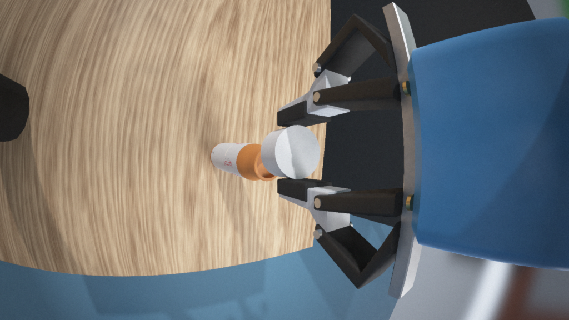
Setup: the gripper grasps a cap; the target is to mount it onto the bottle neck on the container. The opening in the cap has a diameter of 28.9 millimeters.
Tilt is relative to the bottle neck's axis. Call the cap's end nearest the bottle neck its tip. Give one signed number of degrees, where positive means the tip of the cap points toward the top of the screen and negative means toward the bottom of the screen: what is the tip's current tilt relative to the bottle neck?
-3

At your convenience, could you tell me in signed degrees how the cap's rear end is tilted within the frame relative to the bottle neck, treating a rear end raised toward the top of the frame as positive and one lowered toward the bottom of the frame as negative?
+3°

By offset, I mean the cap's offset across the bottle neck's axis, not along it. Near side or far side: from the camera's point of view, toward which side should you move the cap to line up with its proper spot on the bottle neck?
Far side

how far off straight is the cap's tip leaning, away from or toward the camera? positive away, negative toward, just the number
+7°

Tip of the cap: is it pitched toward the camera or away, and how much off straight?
Away, 7°

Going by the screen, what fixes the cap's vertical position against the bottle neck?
Bring it lower
